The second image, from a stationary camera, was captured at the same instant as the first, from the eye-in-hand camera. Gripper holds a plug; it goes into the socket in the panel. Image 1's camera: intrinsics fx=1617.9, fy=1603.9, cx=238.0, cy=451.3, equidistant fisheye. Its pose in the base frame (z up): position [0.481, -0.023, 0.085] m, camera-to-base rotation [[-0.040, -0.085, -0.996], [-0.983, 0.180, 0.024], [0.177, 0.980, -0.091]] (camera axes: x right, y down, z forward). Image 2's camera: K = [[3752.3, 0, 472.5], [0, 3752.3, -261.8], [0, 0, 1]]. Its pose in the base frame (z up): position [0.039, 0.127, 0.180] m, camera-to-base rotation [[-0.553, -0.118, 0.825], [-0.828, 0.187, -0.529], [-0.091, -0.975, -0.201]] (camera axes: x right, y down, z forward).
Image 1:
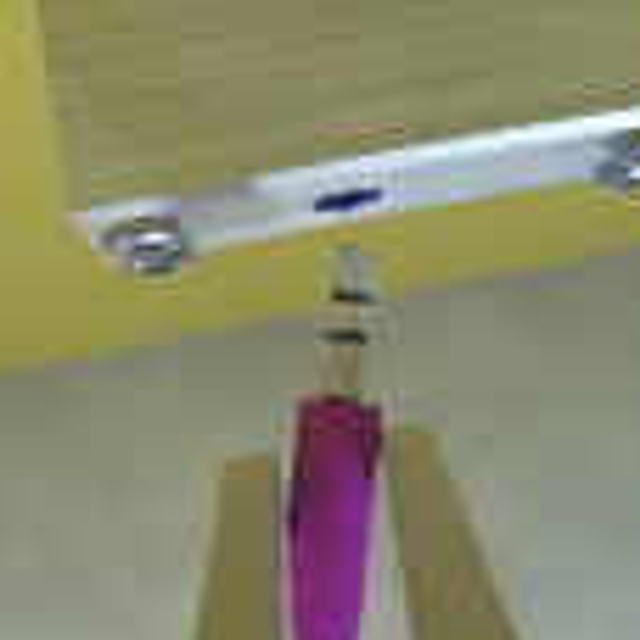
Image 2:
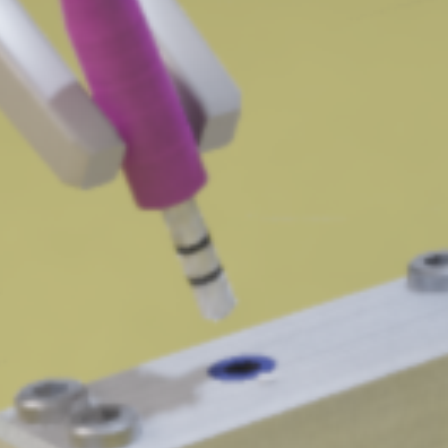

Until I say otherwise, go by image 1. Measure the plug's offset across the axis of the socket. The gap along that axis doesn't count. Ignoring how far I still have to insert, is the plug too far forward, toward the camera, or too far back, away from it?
It's too far forward.

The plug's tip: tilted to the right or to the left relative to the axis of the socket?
Right

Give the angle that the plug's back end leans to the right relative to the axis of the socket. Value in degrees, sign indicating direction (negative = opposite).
-16

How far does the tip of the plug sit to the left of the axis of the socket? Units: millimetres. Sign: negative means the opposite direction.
0.1
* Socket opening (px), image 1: [346, 199]
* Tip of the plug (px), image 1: [355, 247]
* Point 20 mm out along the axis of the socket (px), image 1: [389, 415]
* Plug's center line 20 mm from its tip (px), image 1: [334, 472]
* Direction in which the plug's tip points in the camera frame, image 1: [0.10, -0.99, 0.06]
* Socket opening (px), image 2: [241, 368]
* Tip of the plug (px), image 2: [220, 312]
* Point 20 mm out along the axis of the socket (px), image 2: [219, 168]
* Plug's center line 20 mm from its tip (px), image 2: [150, 135]
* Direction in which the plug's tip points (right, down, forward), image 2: [0.31, 0.88, 0.35]
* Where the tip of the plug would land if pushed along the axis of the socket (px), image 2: [225, 362]
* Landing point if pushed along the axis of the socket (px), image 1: [344, 193]

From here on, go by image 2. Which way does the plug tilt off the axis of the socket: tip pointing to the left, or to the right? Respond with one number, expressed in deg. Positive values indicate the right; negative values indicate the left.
14

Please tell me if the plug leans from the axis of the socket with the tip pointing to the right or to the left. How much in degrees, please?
14 deg right

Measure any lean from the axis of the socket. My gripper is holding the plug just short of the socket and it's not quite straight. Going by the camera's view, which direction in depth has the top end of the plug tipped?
Toward the camera
